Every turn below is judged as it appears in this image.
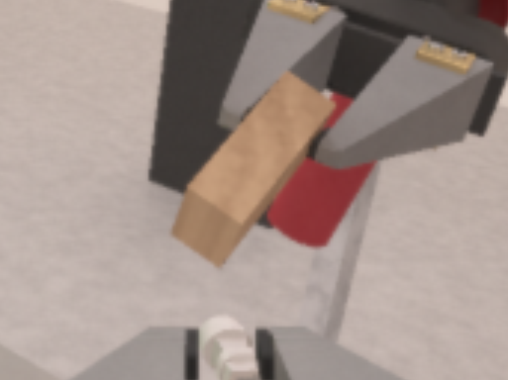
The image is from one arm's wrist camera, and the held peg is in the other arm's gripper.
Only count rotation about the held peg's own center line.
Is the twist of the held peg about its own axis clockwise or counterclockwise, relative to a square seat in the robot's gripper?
clockwise
